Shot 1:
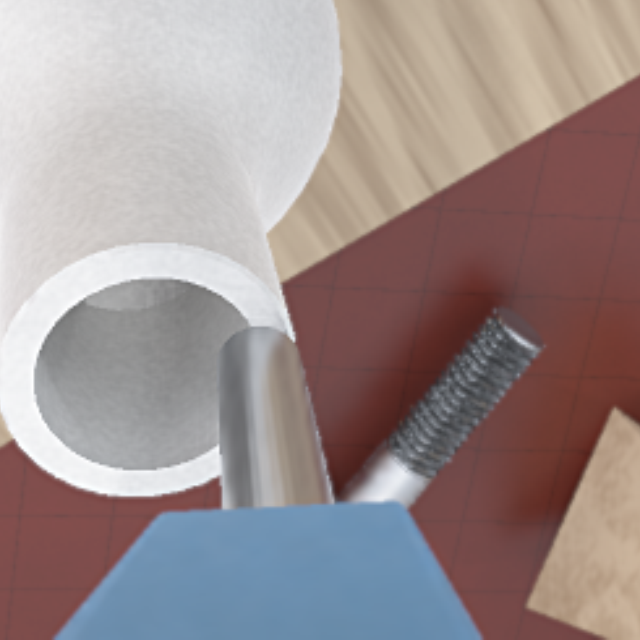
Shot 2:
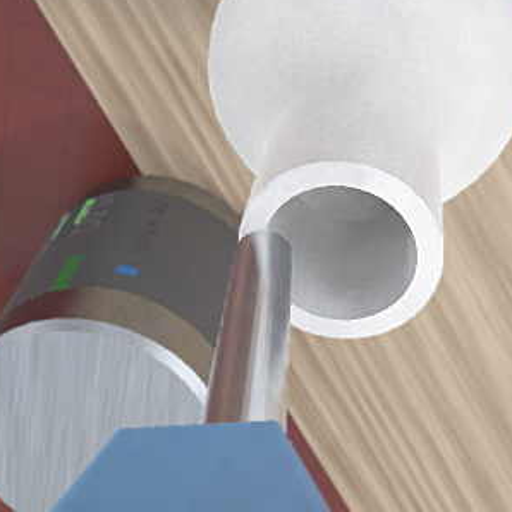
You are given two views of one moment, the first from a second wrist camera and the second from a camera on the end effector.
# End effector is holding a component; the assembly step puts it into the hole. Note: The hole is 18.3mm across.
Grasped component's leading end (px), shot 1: [258, 363]
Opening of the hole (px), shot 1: [149, 376]
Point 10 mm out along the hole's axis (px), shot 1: [159, 453]
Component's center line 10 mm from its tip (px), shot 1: [268, 431]
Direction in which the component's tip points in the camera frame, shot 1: [-0.10, -0.31, 0.95]
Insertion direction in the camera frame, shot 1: [-0.17, -0.38, 0.91]
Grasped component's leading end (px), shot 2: [264, 254]
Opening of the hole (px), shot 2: [338, 254]
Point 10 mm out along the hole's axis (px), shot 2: [332, 302]
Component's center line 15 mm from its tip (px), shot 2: [254, 337]
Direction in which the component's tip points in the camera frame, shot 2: [0.10, -0.47, 0.88]
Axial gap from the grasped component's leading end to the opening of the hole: 0 mm
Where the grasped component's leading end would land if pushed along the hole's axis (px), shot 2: [264, 251]
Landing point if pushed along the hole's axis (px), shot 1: [257, 360]

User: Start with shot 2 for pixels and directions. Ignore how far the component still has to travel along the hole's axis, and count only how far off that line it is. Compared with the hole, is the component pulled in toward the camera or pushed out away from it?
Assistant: Pushed out

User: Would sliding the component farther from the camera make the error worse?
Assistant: Yes

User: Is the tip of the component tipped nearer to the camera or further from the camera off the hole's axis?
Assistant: Nearer

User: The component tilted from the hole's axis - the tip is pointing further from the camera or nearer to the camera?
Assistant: Nearer
